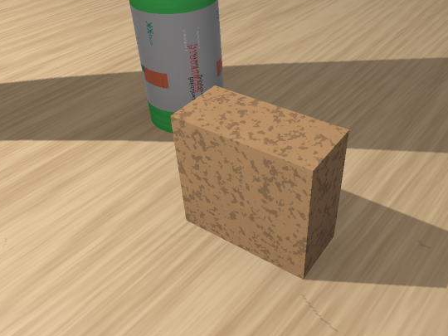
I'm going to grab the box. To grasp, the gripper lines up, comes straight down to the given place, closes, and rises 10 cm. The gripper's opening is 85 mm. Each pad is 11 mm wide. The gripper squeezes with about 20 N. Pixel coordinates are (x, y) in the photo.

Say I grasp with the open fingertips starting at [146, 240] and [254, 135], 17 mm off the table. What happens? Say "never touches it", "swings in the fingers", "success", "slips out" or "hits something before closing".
success
